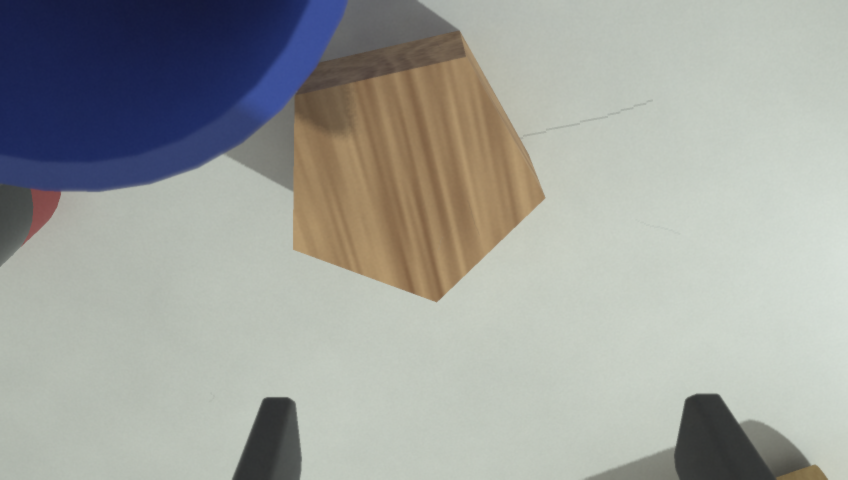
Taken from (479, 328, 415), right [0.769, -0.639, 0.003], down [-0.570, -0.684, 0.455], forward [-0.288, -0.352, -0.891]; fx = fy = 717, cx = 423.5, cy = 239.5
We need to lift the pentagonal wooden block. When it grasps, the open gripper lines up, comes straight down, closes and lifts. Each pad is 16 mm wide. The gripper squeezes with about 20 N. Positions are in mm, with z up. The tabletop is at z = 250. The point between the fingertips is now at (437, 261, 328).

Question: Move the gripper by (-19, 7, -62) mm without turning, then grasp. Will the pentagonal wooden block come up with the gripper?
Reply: No.

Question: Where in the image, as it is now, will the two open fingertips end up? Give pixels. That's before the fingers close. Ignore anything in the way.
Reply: (262, 275) and (513, 273)

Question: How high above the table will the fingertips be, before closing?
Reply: 16 mm

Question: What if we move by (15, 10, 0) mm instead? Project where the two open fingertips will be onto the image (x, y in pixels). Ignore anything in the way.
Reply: (324, 337) and (734, 334)

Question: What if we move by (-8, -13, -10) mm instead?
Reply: (326, 454) and (660, 451)
